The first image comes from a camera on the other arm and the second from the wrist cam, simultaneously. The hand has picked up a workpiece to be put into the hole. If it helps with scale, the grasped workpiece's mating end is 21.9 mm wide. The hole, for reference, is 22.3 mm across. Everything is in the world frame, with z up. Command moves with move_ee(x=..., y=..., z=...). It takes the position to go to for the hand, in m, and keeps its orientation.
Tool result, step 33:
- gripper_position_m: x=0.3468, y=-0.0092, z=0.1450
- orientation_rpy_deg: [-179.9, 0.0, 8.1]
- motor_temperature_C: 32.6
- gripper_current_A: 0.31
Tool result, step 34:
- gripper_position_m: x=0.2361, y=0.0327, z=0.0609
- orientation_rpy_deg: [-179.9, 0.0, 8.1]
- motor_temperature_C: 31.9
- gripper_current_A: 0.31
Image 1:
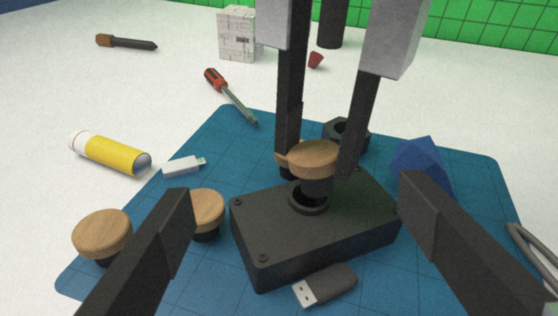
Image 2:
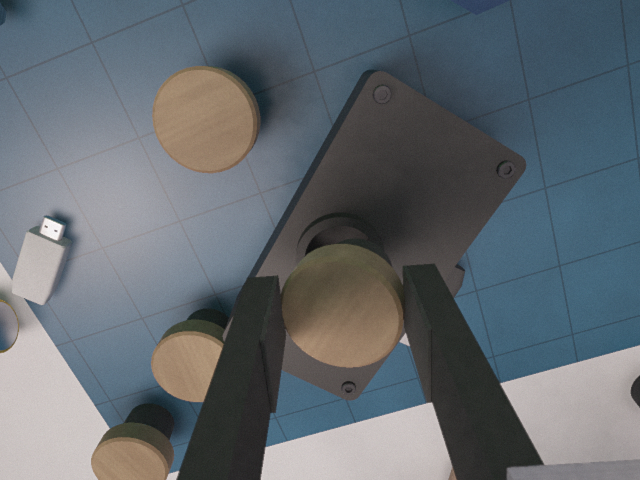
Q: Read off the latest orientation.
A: [-179.9, 0.0, 8.1]
